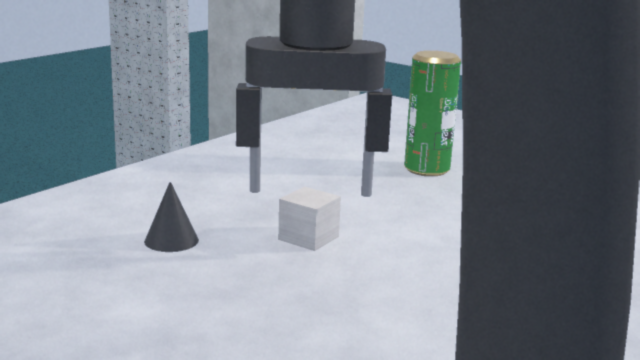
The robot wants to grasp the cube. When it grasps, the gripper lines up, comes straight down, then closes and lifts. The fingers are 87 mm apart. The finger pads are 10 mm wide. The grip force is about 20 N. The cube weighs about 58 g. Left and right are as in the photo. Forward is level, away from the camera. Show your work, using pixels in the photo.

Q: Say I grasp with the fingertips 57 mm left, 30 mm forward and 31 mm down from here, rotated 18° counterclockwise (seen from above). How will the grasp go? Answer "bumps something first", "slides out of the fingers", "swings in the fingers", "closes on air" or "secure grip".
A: Open fingertips: [200, 214] and [293, 206]
Their height above the table: 22 mm
Way in: a finger hits the cube at [300, 190].
Answer: bumps something first
